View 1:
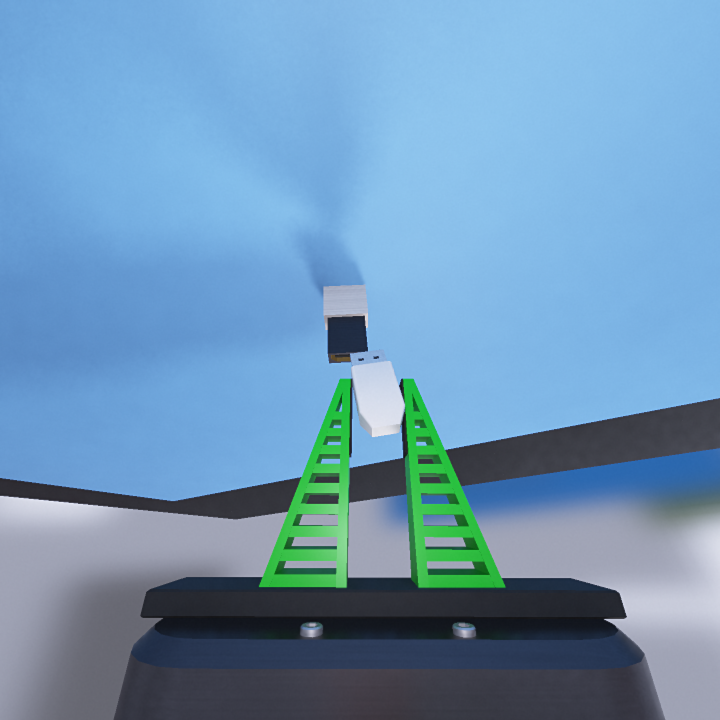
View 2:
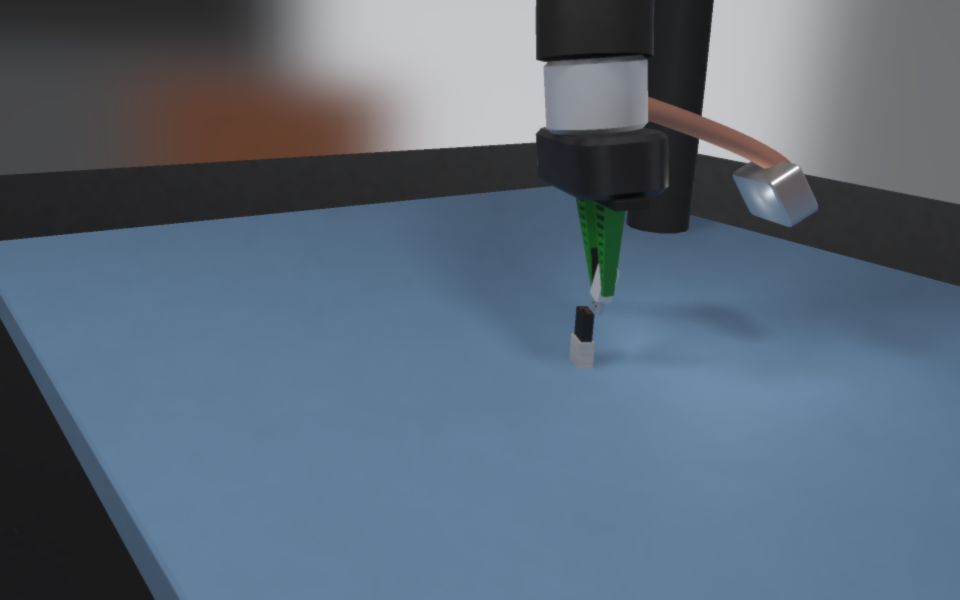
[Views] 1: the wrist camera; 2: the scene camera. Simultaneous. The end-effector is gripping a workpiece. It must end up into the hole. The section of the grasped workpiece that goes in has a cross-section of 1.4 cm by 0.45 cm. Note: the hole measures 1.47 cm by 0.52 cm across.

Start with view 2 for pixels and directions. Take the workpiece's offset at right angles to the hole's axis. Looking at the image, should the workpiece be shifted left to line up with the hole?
Yes
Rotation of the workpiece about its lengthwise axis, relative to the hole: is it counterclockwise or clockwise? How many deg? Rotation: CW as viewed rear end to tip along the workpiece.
0 deg
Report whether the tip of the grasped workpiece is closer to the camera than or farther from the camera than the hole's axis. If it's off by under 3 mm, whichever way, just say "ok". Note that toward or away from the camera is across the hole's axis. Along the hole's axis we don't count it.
closer
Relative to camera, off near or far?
Near
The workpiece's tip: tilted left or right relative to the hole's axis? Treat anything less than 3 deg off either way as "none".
left
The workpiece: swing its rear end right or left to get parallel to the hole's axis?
left
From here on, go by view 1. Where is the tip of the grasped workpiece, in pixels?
(366, 354)
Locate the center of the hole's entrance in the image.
(348, 357)
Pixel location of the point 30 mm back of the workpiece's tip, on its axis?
(382, 415)
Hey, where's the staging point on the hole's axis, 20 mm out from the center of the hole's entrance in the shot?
(350, 399)
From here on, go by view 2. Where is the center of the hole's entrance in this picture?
(585, 310)
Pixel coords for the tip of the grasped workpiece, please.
(595, 310)
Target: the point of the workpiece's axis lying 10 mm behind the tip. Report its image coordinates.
(600, 297)
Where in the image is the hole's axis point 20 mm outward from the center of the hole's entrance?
(587, 281)
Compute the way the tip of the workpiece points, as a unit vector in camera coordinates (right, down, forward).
[-0.22, 0.90, 0.38]
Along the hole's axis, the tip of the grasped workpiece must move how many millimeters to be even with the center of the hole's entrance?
2.3 mm
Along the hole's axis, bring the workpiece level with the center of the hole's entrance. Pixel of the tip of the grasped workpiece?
(595, 313)
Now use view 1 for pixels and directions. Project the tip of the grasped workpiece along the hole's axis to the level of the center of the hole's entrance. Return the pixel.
(366, 350)
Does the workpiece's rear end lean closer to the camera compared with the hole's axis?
yes
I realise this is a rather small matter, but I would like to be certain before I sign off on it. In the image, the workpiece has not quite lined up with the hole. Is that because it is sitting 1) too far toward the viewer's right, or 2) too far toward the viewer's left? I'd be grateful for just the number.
1
